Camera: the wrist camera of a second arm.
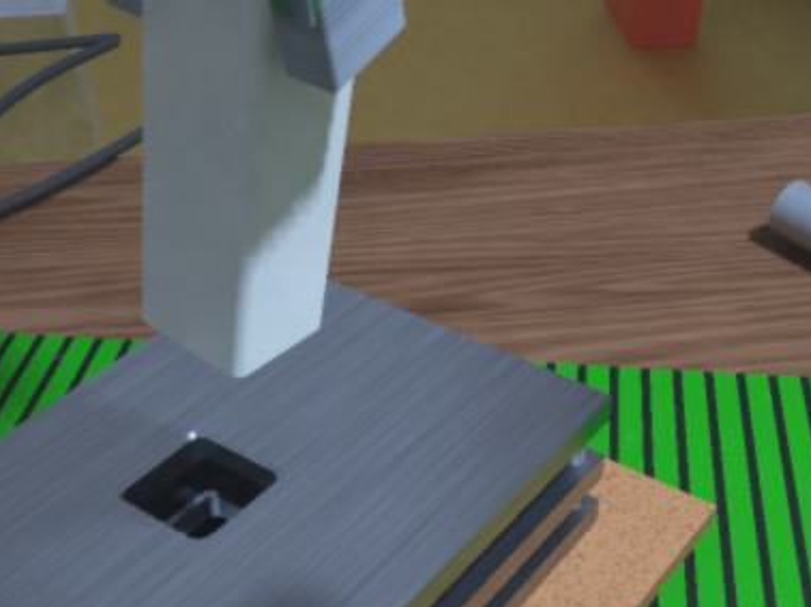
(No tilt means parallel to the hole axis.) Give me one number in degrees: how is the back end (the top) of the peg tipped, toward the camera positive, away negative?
+4°
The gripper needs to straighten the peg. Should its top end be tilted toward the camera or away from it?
away
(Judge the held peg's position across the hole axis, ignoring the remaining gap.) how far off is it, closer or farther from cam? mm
closer, 8 mm
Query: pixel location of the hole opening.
(199, 482)
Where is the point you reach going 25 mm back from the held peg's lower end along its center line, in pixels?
(240, 204)
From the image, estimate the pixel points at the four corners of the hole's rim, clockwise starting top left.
(116, 491), (198, 430), (281, 473), (200, 539)
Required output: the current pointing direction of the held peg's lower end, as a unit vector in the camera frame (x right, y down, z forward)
[-0.18, 0.69, 0.70]
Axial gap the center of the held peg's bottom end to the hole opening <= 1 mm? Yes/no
no
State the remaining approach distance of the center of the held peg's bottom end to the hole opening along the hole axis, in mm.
46 mm
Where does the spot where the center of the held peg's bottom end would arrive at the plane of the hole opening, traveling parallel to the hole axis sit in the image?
(261, 496)
